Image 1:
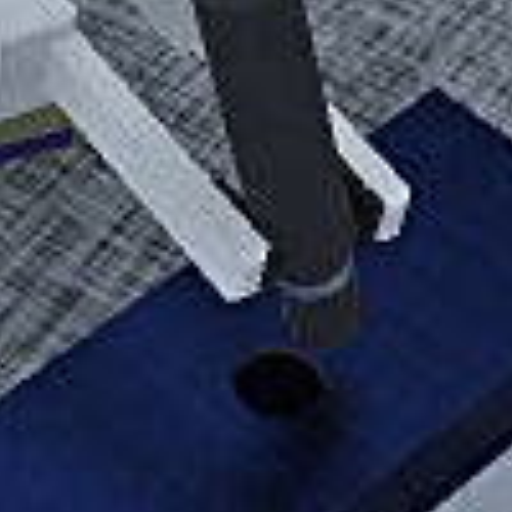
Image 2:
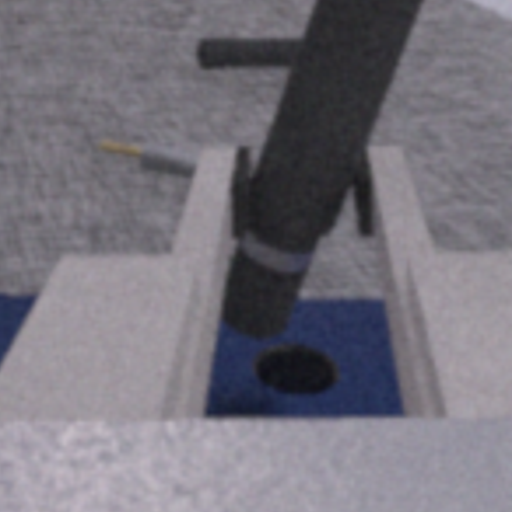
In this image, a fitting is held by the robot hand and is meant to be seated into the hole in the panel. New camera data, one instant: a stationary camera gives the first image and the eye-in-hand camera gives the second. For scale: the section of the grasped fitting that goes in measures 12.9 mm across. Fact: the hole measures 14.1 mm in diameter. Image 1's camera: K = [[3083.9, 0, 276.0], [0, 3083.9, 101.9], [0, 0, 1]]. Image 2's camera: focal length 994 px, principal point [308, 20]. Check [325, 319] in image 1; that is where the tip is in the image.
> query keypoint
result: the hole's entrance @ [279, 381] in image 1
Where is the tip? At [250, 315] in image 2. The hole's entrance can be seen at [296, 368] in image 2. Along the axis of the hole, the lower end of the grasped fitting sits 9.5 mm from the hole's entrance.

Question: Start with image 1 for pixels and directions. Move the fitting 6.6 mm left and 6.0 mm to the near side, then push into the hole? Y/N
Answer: No. Tilt the fitting's back end 12° right and 5° to the far side, pivoting on its tip. Then make that move, and guide it straight in.
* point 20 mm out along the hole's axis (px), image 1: [285, 300]
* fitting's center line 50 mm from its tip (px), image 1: [276, 119]
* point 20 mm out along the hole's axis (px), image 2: [309, 264]
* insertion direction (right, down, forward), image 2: [-0.12, 0.97, 0.23]
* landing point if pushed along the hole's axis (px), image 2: [245, 364]
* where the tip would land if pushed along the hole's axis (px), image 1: [321, 357]
